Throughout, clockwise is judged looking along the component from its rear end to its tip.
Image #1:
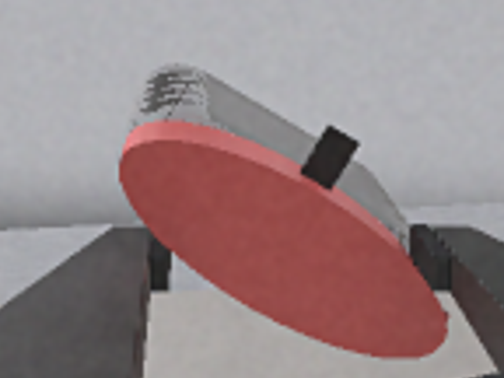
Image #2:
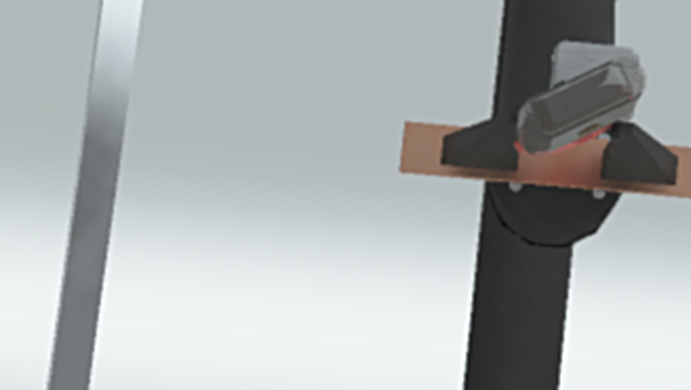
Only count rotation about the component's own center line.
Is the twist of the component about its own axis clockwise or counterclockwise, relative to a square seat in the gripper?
Clockwise
